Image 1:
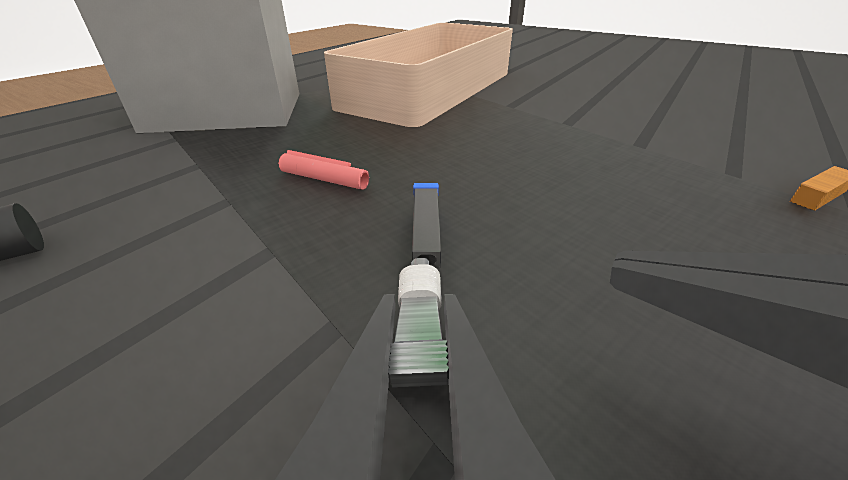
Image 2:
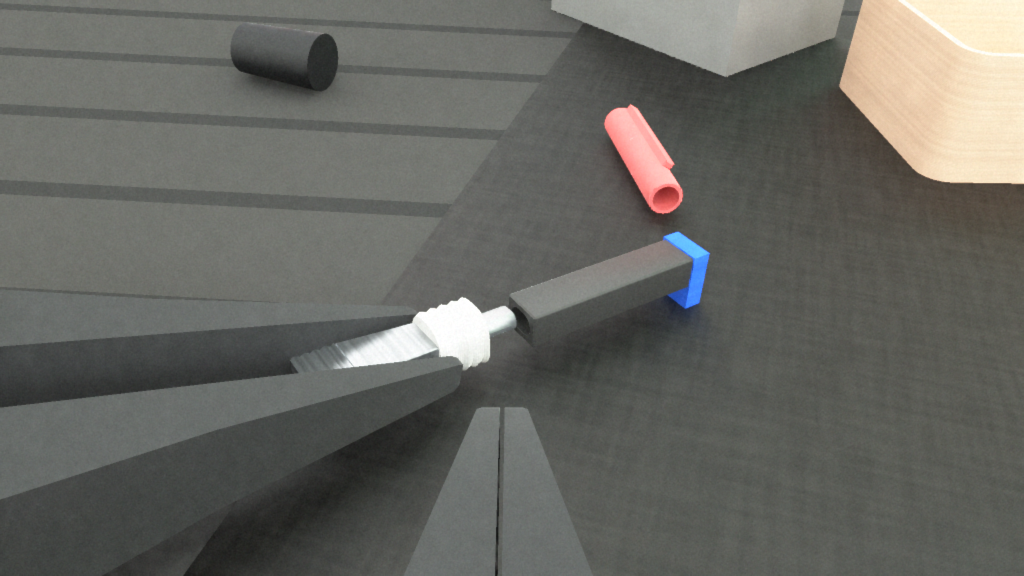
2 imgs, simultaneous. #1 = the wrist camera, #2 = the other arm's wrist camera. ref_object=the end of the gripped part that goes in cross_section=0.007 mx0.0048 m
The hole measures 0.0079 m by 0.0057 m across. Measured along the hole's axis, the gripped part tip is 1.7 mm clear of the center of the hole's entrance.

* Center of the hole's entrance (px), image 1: [426, 260]
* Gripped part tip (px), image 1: [420, 262]
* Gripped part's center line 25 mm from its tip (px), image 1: [419, 309]
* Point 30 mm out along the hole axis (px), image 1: [427, 316]
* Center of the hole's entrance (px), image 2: [520, 321]
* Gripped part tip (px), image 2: [509, 316]
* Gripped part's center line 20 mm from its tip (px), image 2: [437, 343]
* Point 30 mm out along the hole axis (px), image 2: [410, 362]
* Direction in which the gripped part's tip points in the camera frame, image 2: [0.84, -0.29, 0.46]
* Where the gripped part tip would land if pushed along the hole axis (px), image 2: [514, 314]
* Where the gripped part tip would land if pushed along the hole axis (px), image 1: [420, 259]
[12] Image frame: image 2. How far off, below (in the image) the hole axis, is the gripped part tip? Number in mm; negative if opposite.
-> -1.9
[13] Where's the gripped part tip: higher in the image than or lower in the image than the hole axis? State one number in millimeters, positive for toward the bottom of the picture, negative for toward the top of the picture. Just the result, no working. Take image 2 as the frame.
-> -1.9
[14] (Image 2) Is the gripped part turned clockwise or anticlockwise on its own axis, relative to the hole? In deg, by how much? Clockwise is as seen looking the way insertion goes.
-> 5 degrees anticlockwise
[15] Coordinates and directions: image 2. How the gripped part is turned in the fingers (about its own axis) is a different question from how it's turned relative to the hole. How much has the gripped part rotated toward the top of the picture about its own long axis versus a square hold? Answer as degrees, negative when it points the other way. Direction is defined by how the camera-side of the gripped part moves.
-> 5
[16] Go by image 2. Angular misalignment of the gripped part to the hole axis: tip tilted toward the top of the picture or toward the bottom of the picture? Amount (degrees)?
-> 0 degrees
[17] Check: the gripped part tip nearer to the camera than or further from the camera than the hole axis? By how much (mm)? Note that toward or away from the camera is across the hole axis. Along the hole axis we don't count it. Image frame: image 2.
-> 1.6 mm further
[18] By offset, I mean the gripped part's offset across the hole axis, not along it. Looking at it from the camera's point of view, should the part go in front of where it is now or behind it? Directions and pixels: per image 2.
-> front
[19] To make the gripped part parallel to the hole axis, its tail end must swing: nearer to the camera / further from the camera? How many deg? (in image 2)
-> 0 degrees
